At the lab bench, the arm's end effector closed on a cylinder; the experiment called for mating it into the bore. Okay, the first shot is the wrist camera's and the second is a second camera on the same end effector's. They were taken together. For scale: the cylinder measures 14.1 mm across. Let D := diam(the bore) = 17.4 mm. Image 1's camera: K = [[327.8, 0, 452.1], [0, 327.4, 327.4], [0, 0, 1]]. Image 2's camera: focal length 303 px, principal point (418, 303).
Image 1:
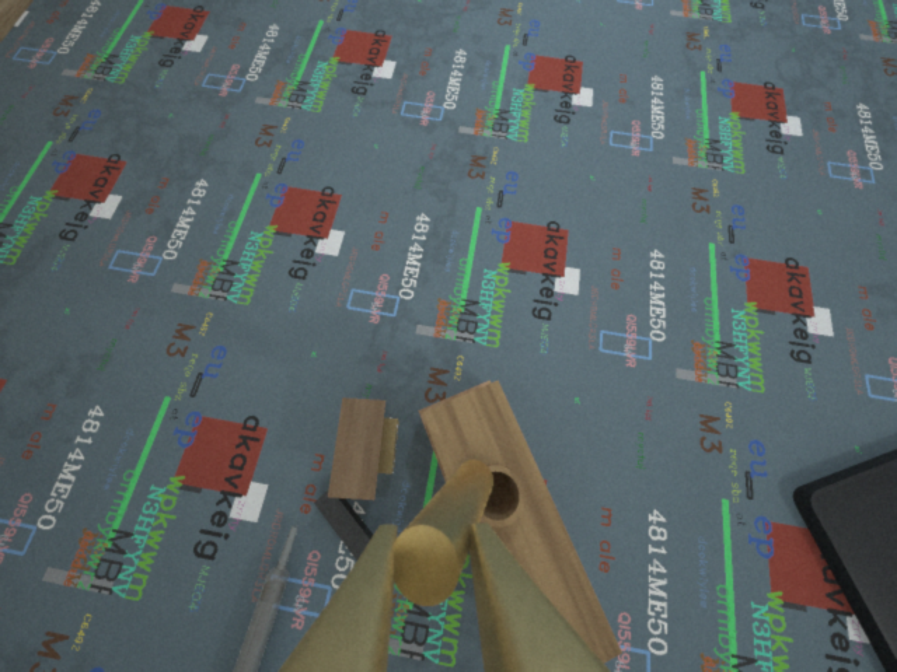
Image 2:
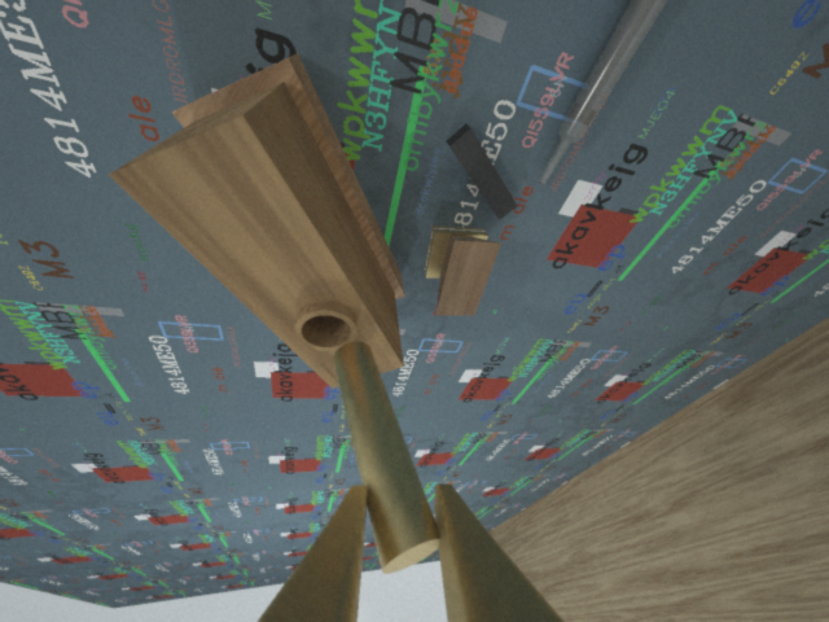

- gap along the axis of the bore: 6 mm
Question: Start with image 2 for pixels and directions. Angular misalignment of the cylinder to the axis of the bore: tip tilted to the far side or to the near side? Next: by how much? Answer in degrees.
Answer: 7 degrees to the far side
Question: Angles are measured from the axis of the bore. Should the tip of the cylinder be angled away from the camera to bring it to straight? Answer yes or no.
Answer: no
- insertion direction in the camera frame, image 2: [-0.14, -0.68, 0.72]
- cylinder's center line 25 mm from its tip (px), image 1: (461, 501)
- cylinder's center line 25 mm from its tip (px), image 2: (369, 412)
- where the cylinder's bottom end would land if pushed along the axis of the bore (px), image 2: (353, 342)
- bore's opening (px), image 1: (497, 495)
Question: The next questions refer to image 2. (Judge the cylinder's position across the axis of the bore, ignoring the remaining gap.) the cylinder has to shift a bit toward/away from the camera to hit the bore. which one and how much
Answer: toward, 5 mm
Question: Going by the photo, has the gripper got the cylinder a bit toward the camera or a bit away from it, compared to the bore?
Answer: A bit away from the camera, 5 mm.
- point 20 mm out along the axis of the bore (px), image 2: (321, 379)
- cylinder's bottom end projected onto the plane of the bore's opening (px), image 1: (473, 476)
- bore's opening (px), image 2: (326, 332)
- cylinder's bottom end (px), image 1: (474, 479)
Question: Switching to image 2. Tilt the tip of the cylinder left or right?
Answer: Right
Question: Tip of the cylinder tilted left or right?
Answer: Left
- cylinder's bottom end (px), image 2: (352, 355)
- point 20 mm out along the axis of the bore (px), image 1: (505, 508)
